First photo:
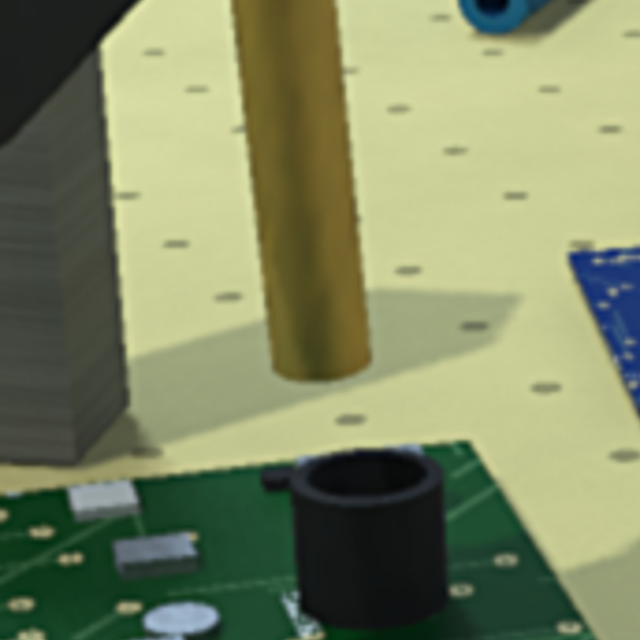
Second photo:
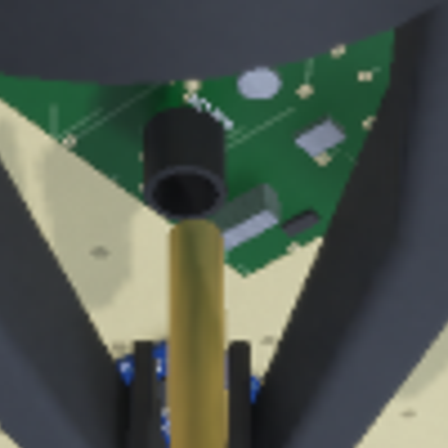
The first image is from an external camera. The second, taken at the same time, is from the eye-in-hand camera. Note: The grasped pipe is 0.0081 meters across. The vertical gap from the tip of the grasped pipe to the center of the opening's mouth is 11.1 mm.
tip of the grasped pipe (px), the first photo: (322, 362)
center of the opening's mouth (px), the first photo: (366, 475)
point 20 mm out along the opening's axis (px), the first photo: (354, 245)
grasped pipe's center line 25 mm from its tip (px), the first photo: (290, 69)
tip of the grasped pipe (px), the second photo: (195, 238)
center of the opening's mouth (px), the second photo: (185, 194)
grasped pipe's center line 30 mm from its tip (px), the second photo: (198, 404)
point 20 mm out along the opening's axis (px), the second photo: (187, 305)
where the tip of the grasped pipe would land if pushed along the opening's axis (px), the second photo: (194, 177)
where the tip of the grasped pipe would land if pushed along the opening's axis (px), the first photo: (329, 489)
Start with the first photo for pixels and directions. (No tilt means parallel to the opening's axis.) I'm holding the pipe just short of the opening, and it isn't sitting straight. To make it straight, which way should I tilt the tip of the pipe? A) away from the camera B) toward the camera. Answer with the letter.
B
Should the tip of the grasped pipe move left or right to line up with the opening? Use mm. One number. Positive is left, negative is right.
-3.1
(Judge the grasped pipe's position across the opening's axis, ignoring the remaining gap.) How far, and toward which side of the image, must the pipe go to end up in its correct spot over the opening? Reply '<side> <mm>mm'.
right 3.1mm
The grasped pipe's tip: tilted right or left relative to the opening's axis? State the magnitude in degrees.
right, 2°
